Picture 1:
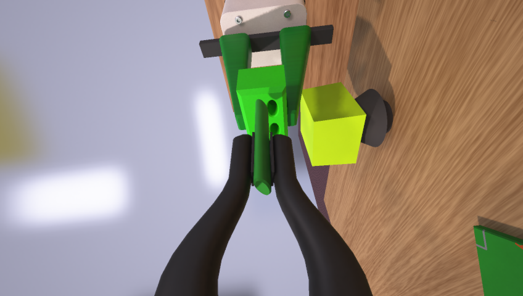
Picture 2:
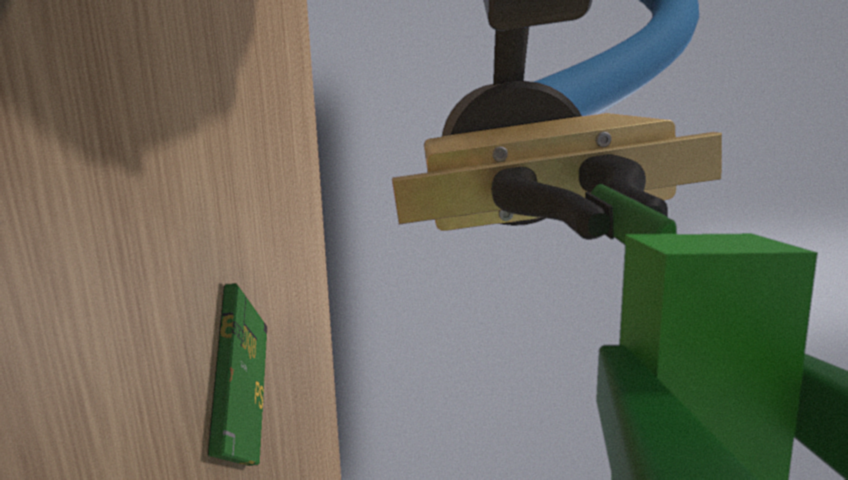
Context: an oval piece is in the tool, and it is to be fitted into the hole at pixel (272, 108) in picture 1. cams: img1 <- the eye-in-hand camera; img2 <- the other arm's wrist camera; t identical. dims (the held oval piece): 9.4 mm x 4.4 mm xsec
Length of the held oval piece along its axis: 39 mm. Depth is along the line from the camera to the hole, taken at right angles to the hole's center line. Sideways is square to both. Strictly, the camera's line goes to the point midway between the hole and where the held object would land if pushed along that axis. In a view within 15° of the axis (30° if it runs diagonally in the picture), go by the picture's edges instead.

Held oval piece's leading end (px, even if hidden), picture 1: [261, 107]
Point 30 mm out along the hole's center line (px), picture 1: [274, 163]
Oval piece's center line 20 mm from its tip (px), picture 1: [262, 141]
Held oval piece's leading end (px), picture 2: [664, 243]
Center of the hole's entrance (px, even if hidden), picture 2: [655, 292]
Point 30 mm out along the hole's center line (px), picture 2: [599, 255]
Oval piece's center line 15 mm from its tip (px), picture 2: [632, 224]
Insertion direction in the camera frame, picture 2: [0.00, 0.19, -0.98]
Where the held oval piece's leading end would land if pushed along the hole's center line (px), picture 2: [681, 251]
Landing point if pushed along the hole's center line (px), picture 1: [261, 96]

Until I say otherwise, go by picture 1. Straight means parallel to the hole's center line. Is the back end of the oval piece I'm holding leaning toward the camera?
Yes.

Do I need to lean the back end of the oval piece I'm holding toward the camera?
No.

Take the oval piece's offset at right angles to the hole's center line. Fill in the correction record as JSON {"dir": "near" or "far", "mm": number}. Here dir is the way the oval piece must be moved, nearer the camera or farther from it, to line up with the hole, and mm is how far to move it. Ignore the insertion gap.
{"dir": "far", "mm": 7.0}

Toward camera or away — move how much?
7.0 mm away from the camera.

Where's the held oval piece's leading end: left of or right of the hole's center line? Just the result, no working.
Left

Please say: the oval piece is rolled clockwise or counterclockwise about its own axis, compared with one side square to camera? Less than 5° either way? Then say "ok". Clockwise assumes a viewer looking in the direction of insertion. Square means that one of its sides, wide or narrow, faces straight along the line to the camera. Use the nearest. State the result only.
Counterclockwise

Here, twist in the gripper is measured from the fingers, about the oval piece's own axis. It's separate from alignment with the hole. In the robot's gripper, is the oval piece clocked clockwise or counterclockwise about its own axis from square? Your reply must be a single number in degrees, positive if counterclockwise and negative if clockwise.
22

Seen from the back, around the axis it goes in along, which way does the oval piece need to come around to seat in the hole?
Clockwise
